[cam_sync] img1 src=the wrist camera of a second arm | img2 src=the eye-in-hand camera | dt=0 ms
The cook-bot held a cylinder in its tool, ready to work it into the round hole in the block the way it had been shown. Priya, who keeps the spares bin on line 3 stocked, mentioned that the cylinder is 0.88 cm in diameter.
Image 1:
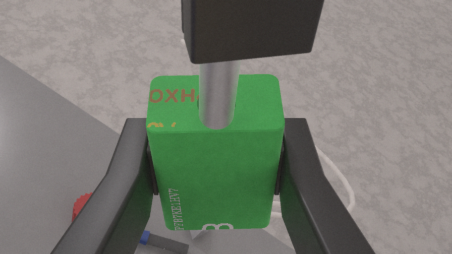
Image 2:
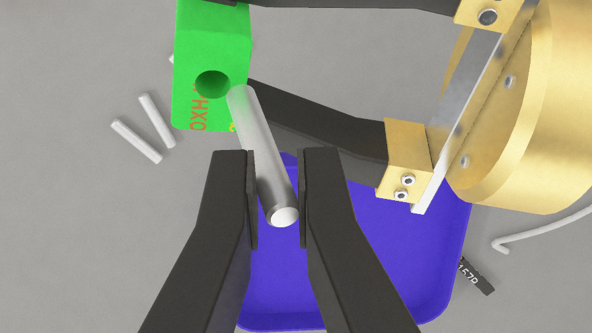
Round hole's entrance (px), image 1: (216, 103)
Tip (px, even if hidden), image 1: (216, 116)
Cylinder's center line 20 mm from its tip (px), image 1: (219, 67)
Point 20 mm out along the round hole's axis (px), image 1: (215, 45)
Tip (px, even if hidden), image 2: (240, 94)
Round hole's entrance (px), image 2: (212, 84)
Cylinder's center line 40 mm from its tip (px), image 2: (275, 190)
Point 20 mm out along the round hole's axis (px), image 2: (213, 130)
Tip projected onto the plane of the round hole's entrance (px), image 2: (239, 87)
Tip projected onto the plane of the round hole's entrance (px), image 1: (216, 125)

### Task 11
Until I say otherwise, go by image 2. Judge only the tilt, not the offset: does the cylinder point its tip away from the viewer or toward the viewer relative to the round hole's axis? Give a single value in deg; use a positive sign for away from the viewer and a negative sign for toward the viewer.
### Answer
1

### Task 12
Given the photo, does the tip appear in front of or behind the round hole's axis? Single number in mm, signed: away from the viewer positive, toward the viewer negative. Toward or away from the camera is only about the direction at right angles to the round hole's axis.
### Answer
1

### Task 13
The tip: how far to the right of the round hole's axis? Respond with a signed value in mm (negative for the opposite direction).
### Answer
8

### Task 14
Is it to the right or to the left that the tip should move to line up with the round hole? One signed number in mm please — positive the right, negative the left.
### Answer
-8

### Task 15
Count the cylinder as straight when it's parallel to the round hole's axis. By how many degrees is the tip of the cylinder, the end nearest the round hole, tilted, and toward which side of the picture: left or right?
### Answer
10° to the left

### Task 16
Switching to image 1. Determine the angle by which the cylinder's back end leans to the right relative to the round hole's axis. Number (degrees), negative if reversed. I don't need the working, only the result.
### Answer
3

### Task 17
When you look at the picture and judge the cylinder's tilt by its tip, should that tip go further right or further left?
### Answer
The tip should go further right.
